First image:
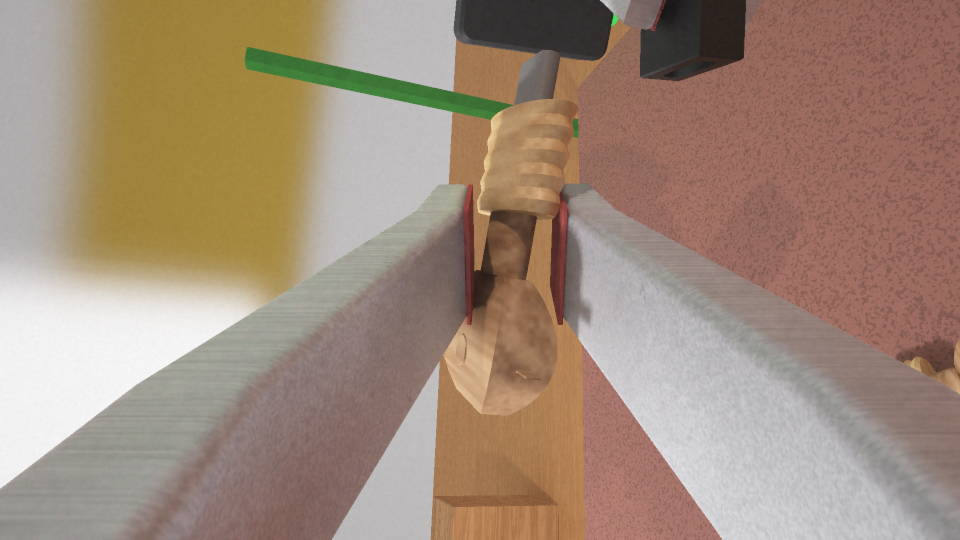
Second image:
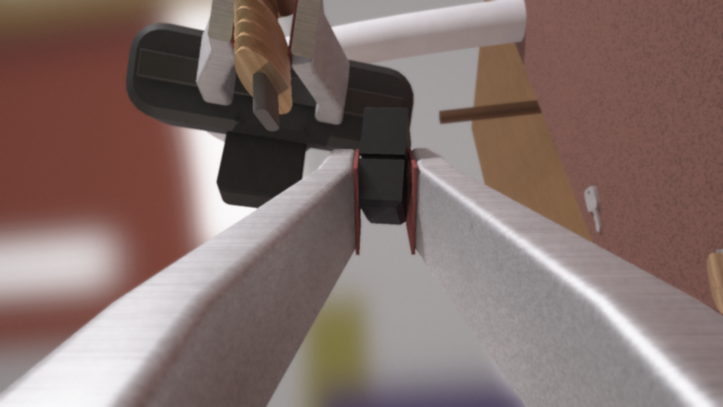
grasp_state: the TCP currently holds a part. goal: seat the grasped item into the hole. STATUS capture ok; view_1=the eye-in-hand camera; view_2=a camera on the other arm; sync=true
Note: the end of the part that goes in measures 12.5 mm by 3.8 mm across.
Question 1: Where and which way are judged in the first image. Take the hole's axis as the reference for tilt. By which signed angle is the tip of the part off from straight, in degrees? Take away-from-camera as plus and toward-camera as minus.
+7°

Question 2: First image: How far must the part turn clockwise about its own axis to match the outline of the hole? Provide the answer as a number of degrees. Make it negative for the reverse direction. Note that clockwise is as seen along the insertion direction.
0

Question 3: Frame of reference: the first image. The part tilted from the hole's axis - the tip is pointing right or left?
right

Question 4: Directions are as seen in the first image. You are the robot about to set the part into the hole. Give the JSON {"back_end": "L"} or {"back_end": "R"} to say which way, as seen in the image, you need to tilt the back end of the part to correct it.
{"back_end": "R"}

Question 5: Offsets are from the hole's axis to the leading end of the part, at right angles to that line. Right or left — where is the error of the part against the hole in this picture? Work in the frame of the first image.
Left

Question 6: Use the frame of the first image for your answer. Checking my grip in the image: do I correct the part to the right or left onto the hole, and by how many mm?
Right, 28.2 mm

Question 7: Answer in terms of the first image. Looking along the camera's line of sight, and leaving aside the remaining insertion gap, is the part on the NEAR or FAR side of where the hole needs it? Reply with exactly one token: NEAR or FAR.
NEAR

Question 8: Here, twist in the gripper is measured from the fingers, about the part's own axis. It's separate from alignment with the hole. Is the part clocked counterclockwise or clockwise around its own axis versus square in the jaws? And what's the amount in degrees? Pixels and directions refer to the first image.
20° clockwise
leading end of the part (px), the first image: [540, 60]
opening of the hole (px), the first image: [688, 69]
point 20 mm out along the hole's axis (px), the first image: [685, 168]
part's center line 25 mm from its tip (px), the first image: [517, 192]
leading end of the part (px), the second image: [266, 120]
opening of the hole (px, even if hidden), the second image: [389, 125]
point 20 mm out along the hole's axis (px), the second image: [395, 57]
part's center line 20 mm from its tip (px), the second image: [264, 57]
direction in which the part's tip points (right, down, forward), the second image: [0.10, 0.95, -0.31]
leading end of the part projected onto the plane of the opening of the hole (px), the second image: [266, 122]
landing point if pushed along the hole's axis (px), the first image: [540, 57]
